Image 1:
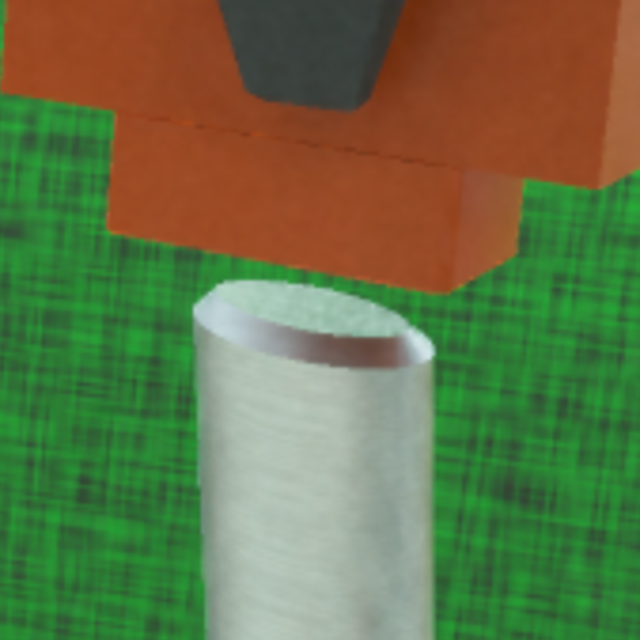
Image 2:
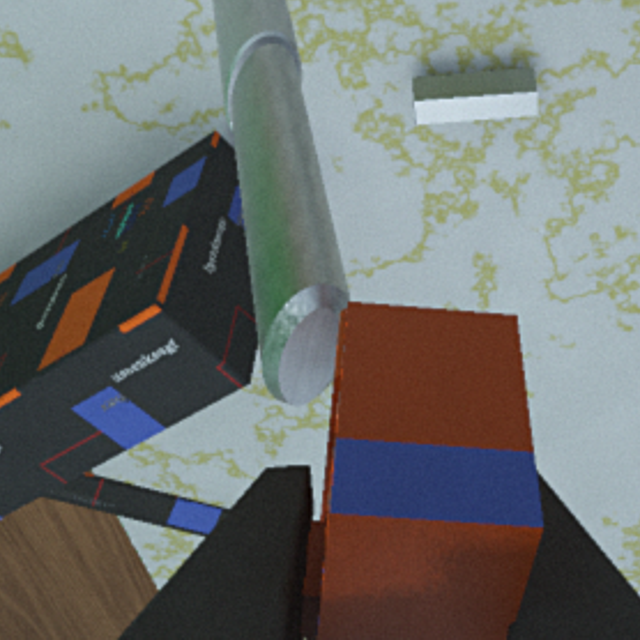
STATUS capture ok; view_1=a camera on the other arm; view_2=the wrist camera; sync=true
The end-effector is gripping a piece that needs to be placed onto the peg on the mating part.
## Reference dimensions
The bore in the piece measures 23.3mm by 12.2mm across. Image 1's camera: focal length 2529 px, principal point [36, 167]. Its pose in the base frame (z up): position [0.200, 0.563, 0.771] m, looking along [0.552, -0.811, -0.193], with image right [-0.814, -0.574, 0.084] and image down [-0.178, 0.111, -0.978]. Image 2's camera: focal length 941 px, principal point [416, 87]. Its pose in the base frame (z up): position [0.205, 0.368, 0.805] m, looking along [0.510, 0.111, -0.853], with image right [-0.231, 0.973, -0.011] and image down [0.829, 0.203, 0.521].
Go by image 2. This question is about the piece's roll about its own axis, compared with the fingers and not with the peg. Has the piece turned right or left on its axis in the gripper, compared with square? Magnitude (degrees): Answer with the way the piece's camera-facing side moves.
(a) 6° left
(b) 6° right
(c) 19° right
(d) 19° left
b
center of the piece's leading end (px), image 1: [311, 243]
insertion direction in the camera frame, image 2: [-0.23, -0.56, 0.80]
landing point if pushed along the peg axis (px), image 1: [313, 366]
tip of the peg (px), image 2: [310, 358]
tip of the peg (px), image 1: [310, 308]
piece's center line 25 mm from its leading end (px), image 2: [404, 605]
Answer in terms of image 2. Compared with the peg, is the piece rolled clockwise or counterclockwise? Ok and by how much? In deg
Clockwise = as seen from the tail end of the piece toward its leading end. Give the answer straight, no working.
counterclockwise, 7°
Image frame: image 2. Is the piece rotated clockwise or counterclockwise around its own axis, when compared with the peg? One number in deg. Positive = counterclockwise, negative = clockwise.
7
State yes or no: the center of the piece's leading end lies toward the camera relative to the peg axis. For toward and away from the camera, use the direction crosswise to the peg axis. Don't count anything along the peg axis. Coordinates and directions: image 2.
yes
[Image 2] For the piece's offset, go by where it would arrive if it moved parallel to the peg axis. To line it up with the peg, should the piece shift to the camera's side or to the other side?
the other side
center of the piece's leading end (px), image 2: [407, 397]
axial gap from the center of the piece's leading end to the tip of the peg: 11.0 mm
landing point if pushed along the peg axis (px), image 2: [388, 327]
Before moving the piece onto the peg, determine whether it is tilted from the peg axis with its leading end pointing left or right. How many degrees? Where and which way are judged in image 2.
right, 13°
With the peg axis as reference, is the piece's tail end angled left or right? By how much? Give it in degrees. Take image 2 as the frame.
left, 13°
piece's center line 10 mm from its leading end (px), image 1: [322, 121]
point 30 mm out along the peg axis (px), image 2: [350, 586]
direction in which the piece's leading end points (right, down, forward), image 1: [-0.07, 0.98, 0.20]
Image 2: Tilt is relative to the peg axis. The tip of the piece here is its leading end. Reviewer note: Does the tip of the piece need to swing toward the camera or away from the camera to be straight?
The tip needs to swing 4° toward the camera.
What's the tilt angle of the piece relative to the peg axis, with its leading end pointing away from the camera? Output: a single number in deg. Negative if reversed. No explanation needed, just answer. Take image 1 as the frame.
-12
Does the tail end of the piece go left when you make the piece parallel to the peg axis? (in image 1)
yes
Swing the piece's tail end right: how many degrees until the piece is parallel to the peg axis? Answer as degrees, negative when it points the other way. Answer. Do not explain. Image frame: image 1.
-6
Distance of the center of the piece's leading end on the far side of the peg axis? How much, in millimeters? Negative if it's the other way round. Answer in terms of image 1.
-10.8
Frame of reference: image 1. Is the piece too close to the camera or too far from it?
Too close
